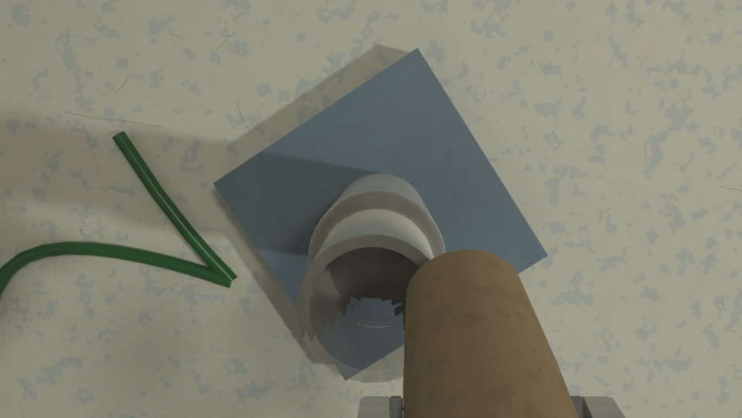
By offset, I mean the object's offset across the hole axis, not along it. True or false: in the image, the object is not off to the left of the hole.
True

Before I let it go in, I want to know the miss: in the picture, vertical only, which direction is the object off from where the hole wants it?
Up

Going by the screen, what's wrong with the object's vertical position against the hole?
It's high

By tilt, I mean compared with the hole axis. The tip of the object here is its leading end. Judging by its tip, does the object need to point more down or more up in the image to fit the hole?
down

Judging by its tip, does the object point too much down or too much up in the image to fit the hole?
up

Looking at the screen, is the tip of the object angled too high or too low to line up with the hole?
Too high
